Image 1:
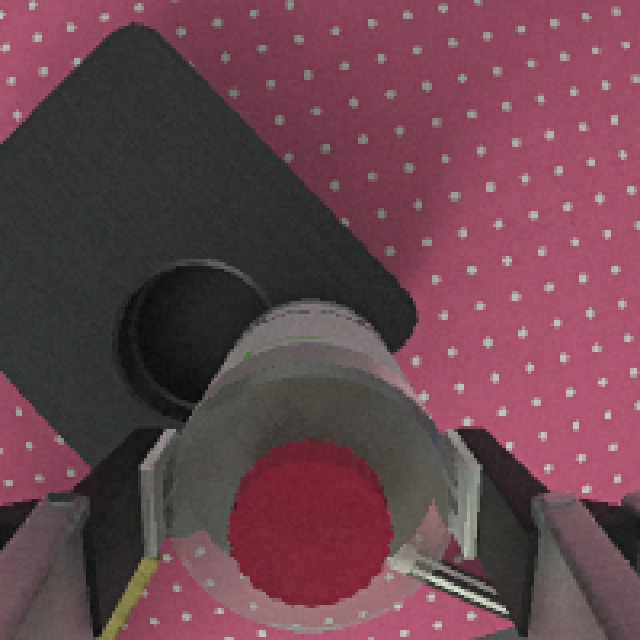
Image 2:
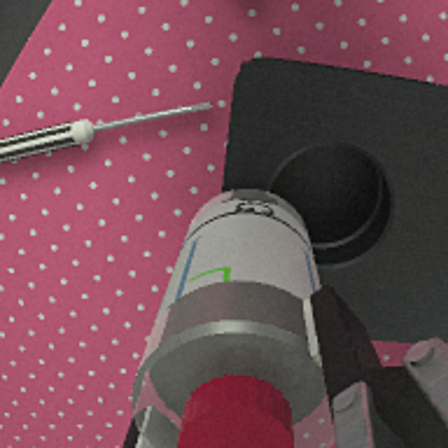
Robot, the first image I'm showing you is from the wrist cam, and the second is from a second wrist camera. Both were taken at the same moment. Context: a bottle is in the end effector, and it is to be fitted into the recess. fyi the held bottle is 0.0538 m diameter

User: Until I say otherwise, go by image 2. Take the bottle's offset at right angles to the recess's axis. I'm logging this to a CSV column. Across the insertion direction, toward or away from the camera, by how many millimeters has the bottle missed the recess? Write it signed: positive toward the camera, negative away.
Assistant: -10.1

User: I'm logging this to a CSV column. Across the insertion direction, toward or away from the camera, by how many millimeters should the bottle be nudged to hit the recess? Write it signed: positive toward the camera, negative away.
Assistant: 10.1

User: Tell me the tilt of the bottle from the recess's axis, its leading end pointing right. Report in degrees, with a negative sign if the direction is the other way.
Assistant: 0

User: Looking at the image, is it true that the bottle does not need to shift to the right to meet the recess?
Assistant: No
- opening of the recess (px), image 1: x=196, y=345
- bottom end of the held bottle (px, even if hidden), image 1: x=310, y=379
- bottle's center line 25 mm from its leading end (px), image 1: x=310, y=396
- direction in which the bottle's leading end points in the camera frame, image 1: [0.00, 0.00, 1.00]
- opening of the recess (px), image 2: x=330, y=207
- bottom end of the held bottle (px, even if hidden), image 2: x=247, y=246
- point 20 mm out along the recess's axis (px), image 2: x=336, y=222
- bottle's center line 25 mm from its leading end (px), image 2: x=246, y=270
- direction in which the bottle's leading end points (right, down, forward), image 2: [0.04, -0.34, 0.94]
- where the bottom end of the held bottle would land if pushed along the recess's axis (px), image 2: x=247, y=242
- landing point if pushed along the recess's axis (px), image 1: x=310, y=376
